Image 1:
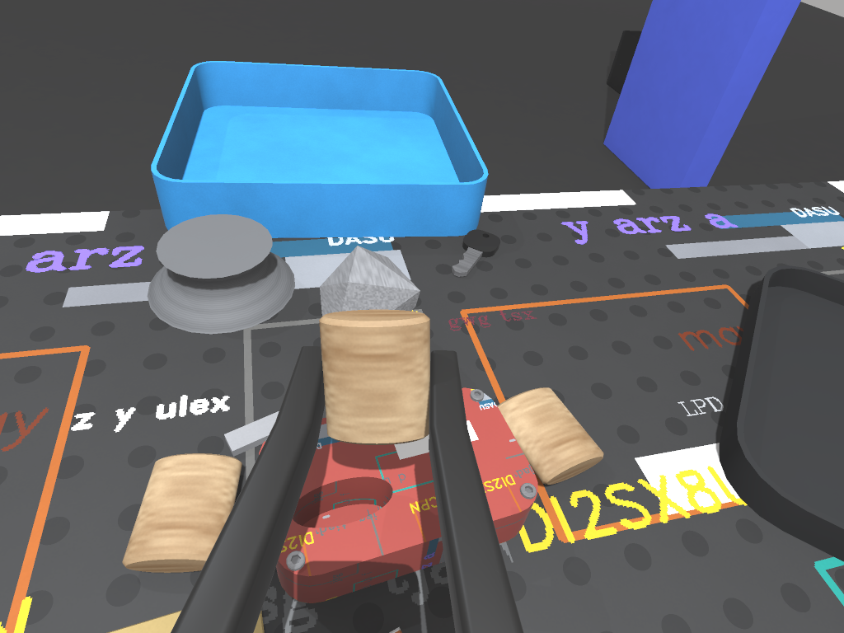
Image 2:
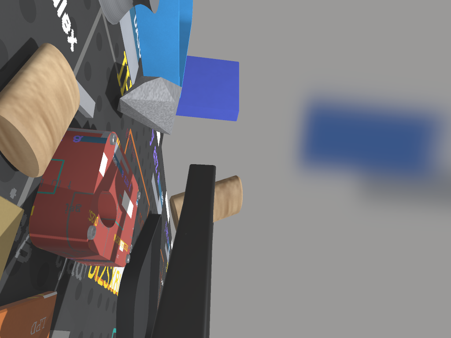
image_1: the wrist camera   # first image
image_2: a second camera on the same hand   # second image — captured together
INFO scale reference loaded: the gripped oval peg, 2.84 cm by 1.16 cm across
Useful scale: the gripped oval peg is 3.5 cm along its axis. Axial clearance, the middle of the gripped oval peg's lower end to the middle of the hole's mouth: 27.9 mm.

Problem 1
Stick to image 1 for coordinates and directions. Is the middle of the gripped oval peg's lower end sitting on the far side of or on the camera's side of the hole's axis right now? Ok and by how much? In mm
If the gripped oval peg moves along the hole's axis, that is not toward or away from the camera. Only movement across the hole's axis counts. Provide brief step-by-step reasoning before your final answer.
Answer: Image 1: leading end at (378, 436), hole at (343, 501)
Image 2: leading end at (173, 217), hole at (108, 209)
Let g be the gap along the axis, d the offset away from image 1's camera, and s the offset to the right in image 1
s ≈ 9.4 mm
In image 1 it looks 16.6 mm out along the axis: 0.48 g + 0.88 d - 0.05 s = 16.6
In image 2 it looks 29.7 mm out along the axis: 0.96 g + 0.15 d + 0.23 s = 29.7
Solving: g = 28.0 mm, d = 4.1 mm
So: 4.1 mm to the far side
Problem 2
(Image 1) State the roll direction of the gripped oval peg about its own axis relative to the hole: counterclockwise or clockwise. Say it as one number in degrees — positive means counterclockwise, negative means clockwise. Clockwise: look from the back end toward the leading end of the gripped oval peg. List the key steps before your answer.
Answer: Across its leading end, its midline runs from (333, 436) to (424, 435)
Matched to the hole, that would run from (333, 445) to (421, 427)
So it's rolled about 21° clockwise
So: -21
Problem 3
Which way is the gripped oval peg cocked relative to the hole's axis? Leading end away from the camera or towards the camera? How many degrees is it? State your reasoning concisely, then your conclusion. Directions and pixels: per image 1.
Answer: Leading end at (378, 436)
30 mm back along its center line: (375, 333)
If it were straight, that would be at (384, 362)
The difference has a component of 35.9 px away from the camera
At about 2.91 px/mm, that's 35.9 / 2.91 = 12.3 mm
Its back end leans asin(12.3 / 30) = 24° that way, so its leading end points towards the camera
So: 24° towards
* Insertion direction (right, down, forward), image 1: [-0.10, 0.73, 0.67]
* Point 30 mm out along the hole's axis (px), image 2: (176, 214)
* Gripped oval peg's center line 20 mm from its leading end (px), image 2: (211, 203)
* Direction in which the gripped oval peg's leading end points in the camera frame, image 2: [-0.91, 0.28, -0.30]
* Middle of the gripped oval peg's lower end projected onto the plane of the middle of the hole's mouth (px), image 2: (114, 213)
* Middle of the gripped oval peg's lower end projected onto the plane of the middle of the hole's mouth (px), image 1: (374, 488)
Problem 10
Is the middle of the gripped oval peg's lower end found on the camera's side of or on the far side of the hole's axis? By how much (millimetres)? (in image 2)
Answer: 10.3 mm to the far side
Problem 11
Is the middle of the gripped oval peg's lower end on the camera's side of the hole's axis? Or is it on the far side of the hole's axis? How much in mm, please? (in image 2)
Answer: 10.3 mm to the far side
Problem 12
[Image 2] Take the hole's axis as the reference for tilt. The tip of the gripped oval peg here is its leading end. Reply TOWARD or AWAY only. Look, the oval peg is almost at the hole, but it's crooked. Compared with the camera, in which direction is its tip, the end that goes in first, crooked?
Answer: TOWARD
